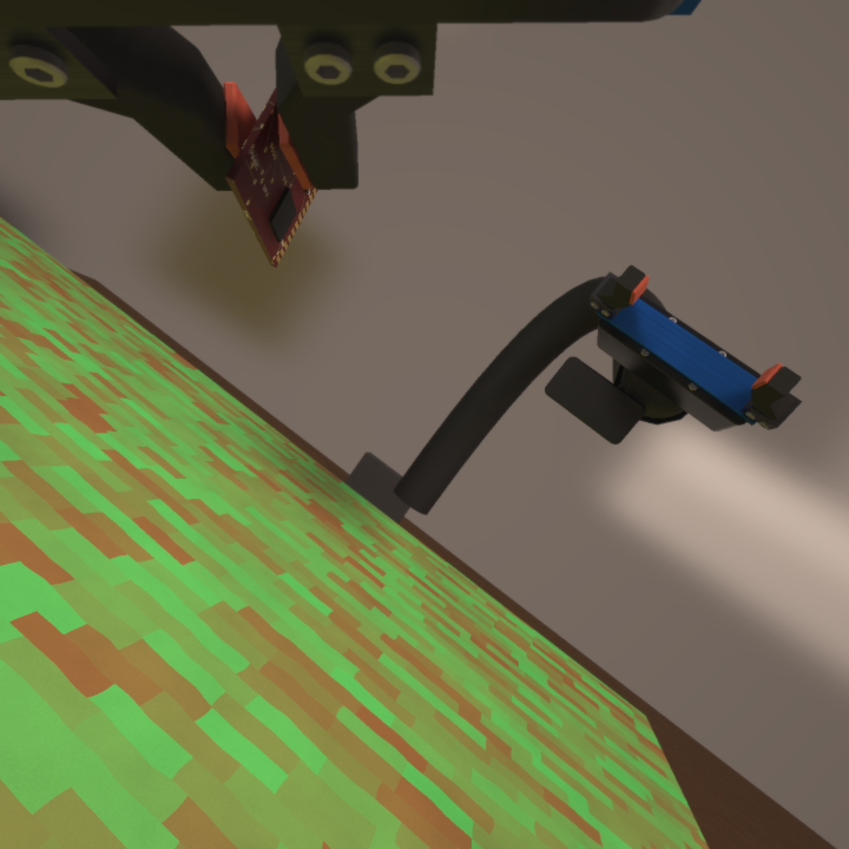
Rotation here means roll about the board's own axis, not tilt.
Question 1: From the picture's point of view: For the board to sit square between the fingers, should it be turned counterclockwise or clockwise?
Counterclockwise
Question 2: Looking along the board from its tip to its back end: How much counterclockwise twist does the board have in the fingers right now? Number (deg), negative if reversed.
28
